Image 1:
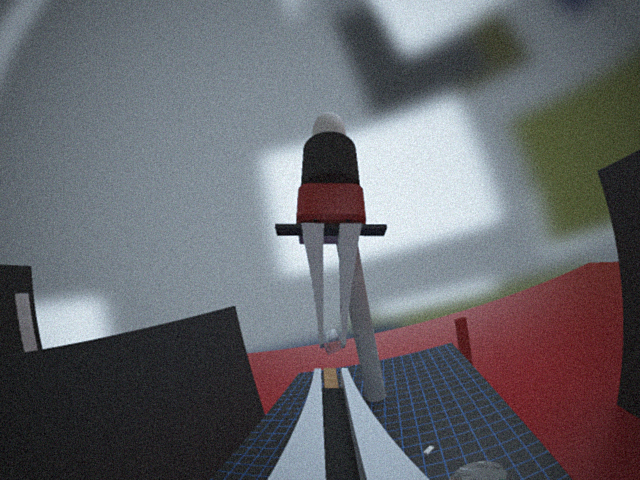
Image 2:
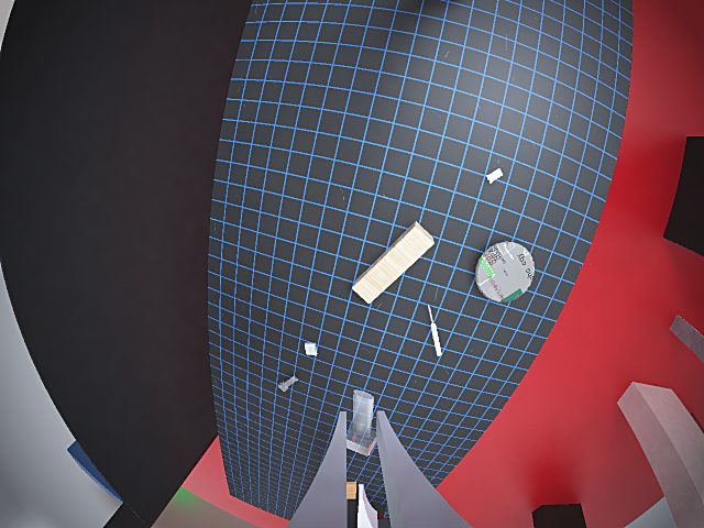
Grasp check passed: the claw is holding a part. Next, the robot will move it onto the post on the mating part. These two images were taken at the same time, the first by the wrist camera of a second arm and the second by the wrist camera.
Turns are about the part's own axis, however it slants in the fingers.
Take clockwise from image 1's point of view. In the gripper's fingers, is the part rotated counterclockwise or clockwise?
Counterclockwise
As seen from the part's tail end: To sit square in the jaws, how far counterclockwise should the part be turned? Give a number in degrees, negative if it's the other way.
28
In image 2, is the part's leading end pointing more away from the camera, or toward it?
Away
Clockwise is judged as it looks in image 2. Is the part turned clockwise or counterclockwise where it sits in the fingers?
Clockwise
